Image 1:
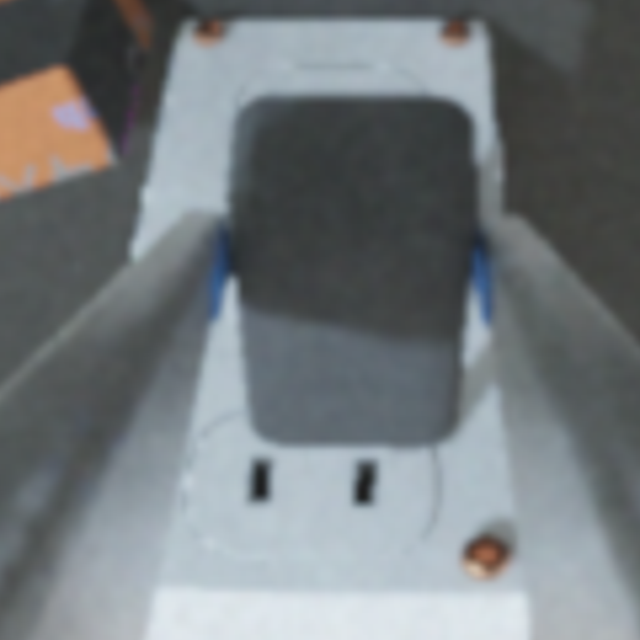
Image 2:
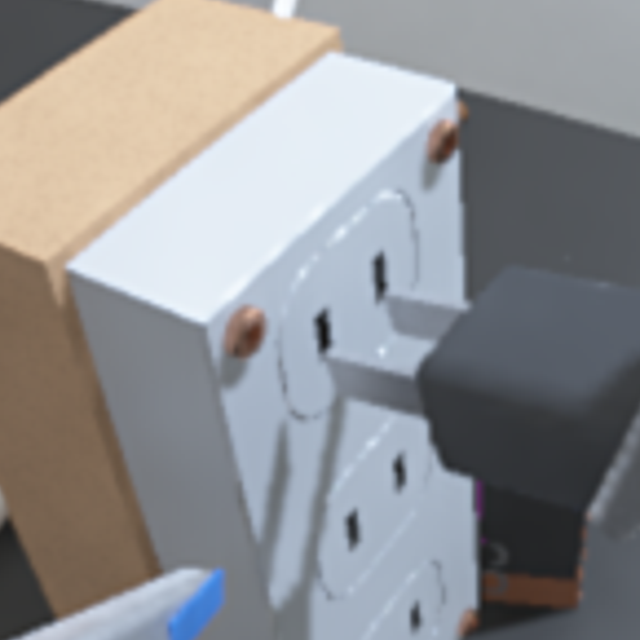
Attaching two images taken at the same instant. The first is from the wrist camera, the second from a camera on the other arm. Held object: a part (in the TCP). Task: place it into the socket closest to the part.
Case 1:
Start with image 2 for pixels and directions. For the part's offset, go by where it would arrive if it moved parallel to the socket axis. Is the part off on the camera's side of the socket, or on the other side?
the camera's side
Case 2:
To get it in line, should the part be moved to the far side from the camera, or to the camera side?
To the far side from the camera, 3.4 mm.
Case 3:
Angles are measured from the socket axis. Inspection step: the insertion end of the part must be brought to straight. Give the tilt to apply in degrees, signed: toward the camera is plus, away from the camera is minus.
7.5°
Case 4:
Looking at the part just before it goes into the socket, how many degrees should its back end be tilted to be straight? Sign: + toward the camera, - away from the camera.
-7.5°
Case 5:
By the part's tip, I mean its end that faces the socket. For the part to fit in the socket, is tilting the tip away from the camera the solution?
No
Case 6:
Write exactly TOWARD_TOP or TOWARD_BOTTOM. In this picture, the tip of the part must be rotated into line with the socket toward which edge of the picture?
TOWARD_TOP
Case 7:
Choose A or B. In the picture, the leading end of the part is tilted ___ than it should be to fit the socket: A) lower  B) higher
A
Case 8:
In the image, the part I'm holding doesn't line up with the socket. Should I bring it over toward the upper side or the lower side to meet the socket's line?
upper
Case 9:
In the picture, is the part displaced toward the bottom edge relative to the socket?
Yes
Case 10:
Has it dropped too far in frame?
Yes
